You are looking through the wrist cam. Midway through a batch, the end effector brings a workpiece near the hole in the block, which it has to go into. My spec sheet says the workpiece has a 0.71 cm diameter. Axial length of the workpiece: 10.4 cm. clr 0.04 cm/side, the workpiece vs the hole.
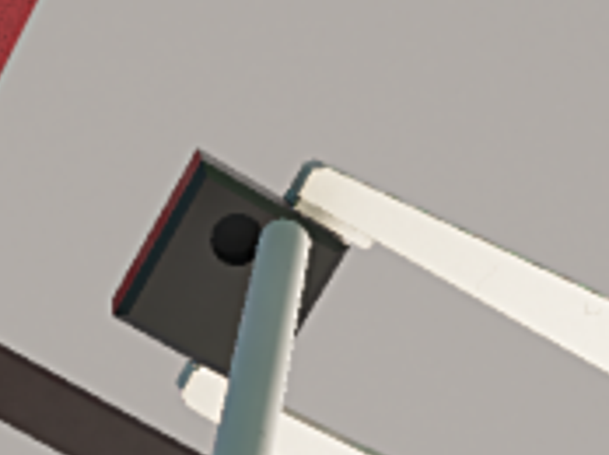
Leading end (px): (284, 242)
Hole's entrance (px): (237, 239)
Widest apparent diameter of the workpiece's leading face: 50 px
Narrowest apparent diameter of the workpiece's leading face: 45 px
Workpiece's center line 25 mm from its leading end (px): (267, 326)
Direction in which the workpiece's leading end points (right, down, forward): [0.12, -0.60, 0.79]
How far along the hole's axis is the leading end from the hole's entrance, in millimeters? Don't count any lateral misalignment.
Can't tell exactly from nearly end-on: roughly 1 to 28 mm. A look from the side would help.
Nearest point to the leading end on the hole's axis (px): (244, 257)
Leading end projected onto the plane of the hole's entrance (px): (275, 226)
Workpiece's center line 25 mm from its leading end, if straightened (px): (302, 276)
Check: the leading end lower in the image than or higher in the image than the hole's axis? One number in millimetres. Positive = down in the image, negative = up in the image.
-2.0
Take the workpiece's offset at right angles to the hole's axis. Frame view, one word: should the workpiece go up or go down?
down
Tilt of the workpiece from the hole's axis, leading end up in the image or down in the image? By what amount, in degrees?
16° up
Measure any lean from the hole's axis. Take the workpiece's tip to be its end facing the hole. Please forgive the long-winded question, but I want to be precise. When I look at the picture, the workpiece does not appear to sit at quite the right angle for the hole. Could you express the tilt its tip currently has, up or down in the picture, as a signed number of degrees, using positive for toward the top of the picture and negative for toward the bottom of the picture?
+16°
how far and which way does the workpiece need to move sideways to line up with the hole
5.8 mm left
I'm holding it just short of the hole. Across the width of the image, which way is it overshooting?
To the right.
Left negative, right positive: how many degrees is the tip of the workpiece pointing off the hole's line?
10°
